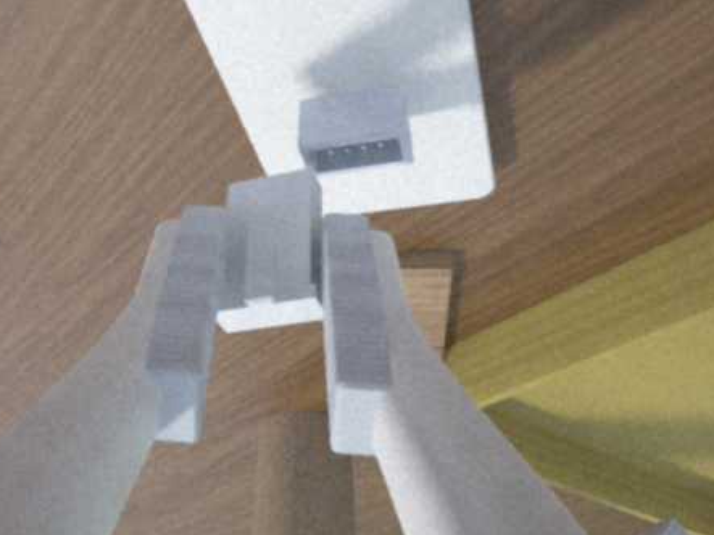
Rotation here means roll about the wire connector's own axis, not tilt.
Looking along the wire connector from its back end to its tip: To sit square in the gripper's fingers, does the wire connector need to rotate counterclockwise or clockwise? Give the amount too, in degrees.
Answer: clockwise, 23°

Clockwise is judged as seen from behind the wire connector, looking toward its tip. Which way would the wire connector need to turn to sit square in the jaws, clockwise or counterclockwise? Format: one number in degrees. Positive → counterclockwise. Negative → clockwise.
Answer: -23

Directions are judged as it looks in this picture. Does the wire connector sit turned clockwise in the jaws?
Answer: no

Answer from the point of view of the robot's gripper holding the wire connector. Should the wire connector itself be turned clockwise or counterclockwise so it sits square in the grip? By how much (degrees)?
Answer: clockwise, 23°
